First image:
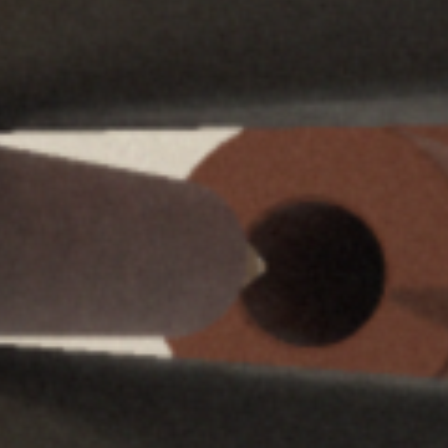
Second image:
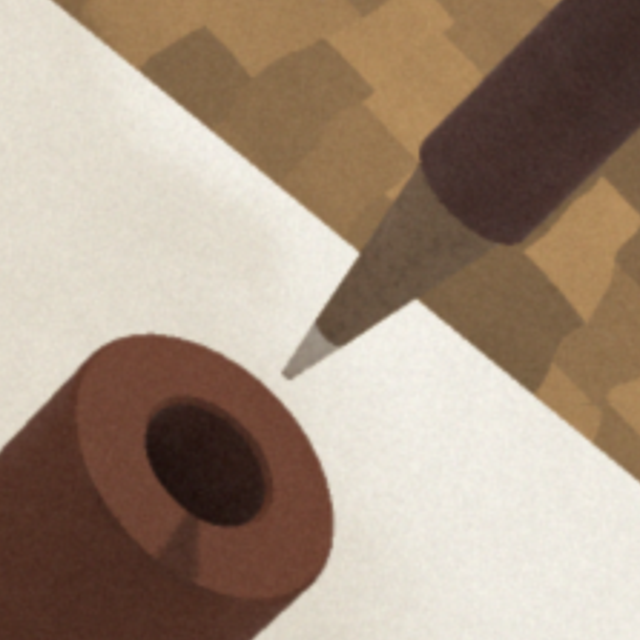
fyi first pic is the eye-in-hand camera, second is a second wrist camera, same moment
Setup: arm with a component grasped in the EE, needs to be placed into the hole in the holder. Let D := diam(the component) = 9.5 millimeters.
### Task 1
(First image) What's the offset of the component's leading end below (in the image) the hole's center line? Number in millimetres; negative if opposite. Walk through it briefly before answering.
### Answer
Leading end at (257, 266), hole at (309, 274)
Gap along the axis ≈ 8.7 mm
Pushed straight in, it lands at (290, 269)
Its miss has a component of 5.2 px up in the image
Scale that way ≈ 14.4 px/mm
Offset = 5.2 / 14.4 = 0.4 mm
Answer: -0.4
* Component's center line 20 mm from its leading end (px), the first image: (171, 258)
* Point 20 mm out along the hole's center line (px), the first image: (233, 267)
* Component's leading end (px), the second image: (287, 374)
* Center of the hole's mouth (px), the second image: (209, 460)
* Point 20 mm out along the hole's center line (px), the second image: (384, 287)
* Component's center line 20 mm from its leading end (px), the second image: (468, 195)
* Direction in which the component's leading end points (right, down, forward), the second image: [-0.66, 0.68, 0.32]
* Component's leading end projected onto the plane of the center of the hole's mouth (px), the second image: (213, 447)
